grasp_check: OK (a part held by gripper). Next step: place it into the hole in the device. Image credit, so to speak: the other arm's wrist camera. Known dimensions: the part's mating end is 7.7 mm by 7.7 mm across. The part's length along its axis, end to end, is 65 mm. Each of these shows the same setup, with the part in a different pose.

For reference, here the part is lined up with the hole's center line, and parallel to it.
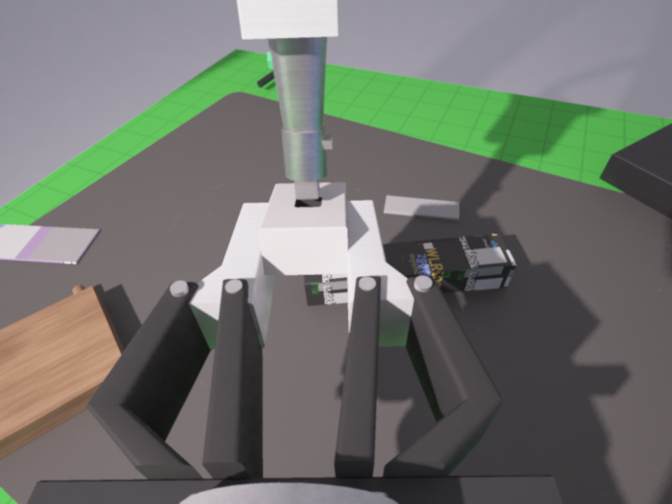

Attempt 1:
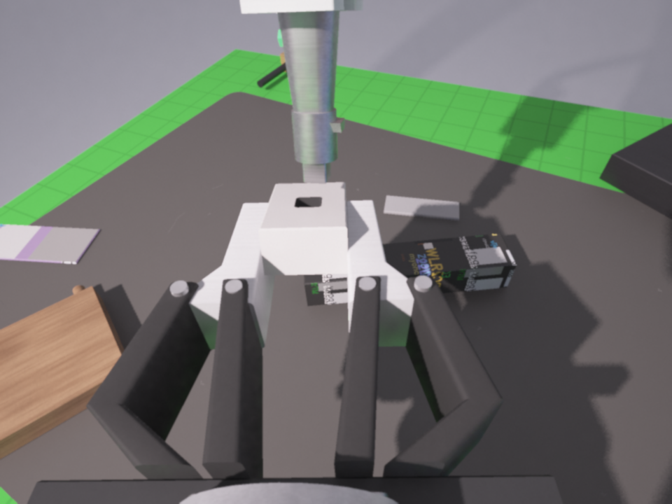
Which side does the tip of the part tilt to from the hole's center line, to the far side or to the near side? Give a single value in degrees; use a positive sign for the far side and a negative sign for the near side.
0

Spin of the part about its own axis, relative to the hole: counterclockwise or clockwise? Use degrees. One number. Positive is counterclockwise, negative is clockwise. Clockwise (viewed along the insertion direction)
-11

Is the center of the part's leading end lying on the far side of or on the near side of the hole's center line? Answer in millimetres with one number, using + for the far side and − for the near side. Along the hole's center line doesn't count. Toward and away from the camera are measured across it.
0

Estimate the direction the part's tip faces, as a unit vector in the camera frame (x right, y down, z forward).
[0.03, 0.87, 0.50]

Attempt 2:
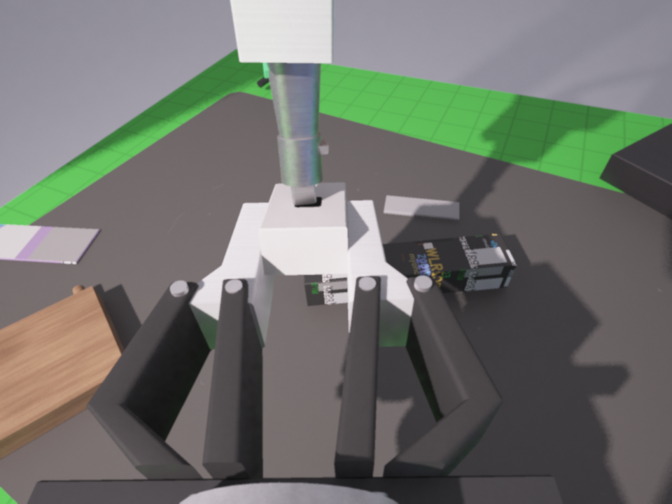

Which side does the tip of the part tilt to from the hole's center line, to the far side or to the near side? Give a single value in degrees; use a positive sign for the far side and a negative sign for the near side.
0

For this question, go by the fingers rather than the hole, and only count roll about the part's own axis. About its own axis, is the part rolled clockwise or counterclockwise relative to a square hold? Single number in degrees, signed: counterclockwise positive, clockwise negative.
+12

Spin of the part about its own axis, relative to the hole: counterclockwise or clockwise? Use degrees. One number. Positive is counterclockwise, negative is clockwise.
+11

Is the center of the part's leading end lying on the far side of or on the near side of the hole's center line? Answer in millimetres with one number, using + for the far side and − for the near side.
+1

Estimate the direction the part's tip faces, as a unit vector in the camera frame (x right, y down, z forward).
[0.03, 0.87, 0.50]

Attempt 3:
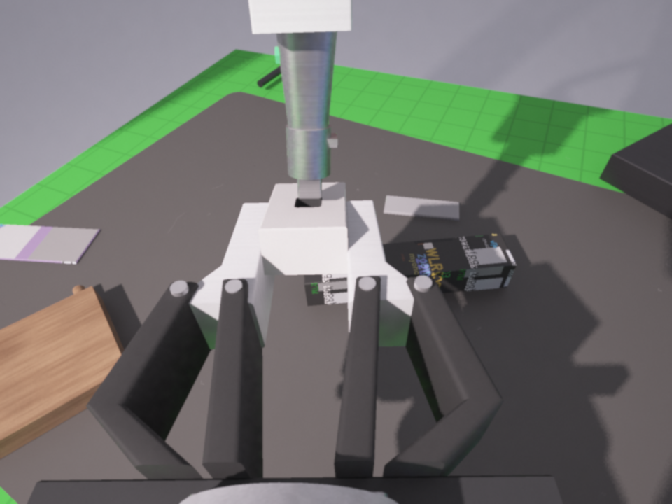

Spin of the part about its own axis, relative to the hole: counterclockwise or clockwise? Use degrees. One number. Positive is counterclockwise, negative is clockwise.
+4

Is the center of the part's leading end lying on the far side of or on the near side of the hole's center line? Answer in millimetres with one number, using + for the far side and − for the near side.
-2

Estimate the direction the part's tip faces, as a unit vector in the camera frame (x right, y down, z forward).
[-0.01, 0.87, 0.50]

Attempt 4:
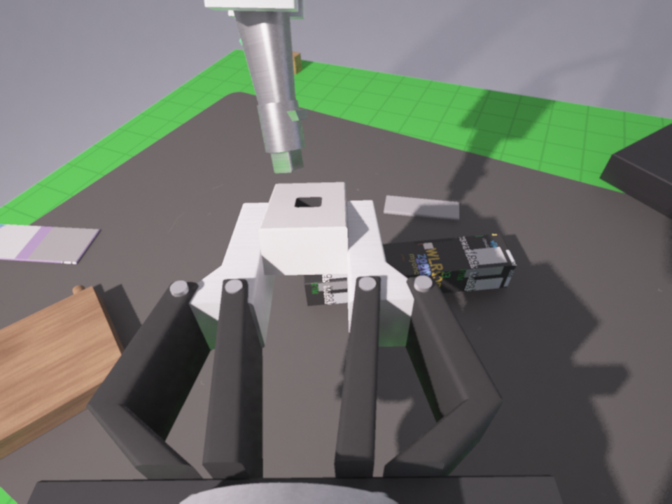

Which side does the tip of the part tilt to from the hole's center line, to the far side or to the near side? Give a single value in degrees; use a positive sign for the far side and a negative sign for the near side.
-10

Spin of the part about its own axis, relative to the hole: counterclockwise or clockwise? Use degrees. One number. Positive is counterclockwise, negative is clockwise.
-27

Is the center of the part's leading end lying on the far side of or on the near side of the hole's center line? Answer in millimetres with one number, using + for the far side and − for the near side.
+7

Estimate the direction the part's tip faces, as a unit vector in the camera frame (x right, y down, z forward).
[0.13, 0.93, 0.35]

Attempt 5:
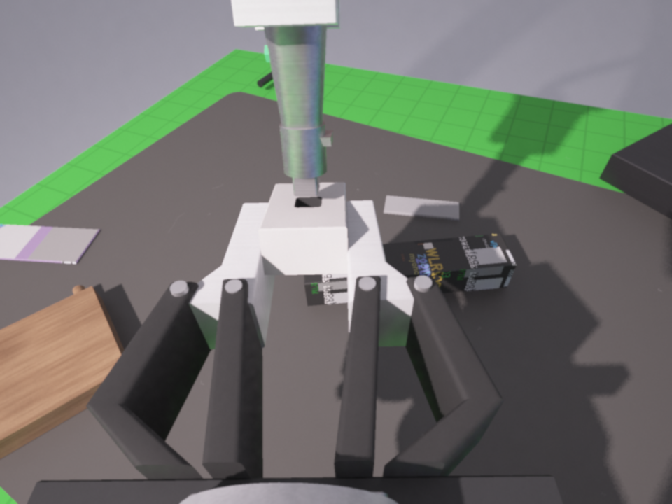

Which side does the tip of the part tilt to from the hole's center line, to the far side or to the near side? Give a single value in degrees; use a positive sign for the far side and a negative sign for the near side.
+2

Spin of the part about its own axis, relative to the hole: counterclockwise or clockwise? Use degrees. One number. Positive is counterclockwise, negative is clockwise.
-4

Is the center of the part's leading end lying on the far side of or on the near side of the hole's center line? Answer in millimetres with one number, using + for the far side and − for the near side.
-2

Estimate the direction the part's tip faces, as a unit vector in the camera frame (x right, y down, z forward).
[0.03, 0.85, 0.53]

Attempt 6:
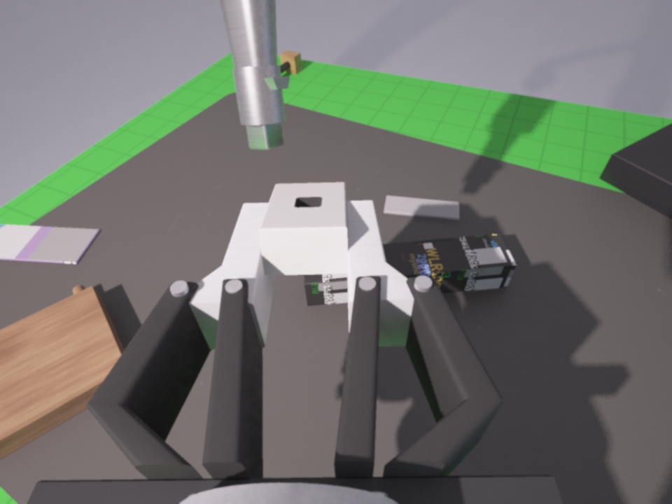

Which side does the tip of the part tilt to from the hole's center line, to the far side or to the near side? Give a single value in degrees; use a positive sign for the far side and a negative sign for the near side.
-7

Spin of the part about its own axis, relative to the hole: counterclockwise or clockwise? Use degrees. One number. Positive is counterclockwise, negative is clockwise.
-32

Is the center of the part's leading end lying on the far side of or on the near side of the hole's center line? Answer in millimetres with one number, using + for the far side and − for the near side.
-4

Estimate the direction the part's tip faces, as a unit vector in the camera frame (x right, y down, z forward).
[0.07, 0.92, 0.40]
